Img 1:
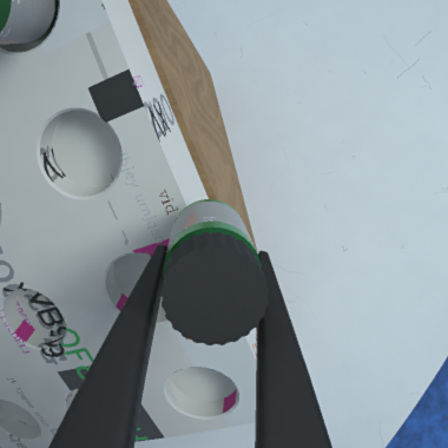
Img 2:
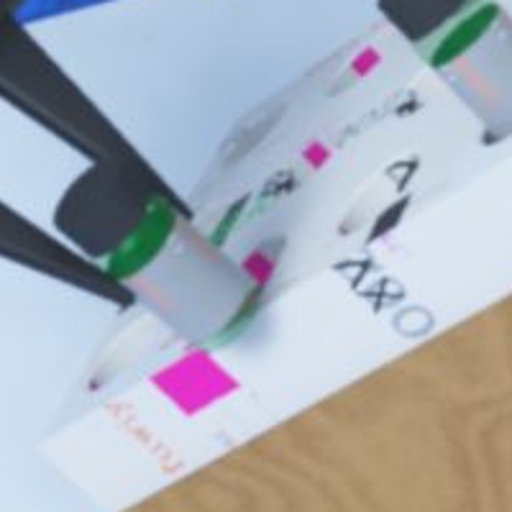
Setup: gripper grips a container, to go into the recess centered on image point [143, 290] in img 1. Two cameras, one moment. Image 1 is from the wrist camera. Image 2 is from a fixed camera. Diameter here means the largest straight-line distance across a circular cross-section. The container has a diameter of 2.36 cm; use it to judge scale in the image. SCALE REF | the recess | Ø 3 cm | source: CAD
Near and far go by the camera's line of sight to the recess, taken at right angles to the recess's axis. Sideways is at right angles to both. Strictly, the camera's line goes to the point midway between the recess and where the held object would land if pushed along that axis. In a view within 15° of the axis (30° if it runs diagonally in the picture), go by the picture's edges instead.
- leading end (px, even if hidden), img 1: (208, 233)
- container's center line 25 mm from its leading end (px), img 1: (210, 256)
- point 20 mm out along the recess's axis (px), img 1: (129, 322)
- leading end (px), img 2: (230, 319)
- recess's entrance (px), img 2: (245, 274)
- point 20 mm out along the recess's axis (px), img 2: (196, 225)
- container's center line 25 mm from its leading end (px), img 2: (165, 263)
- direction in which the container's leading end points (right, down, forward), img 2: [0.61, 0.66, 0.44]
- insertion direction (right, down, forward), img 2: [0.66, 0.72, 0.23]
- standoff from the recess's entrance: 4 mm
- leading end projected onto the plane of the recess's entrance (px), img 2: (240, 329)
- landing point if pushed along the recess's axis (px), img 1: (209, 229)

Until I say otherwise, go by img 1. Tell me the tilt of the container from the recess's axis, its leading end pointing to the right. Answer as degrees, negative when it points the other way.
-4

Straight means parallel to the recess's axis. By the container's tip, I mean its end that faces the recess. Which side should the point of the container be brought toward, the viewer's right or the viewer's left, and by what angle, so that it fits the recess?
The viewer's right, 4°

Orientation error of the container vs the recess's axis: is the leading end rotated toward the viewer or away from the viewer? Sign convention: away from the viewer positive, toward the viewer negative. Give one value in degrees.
13

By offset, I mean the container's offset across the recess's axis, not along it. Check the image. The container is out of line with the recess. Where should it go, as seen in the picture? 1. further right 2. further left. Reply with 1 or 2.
2

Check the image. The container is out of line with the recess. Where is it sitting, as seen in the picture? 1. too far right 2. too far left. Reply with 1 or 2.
1

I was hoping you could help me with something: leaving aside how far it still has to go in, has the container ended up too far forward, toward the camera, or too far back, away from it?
forward

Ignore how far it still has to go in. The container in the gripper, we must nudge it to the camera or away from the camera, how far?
Away from the camera, 33 mm.
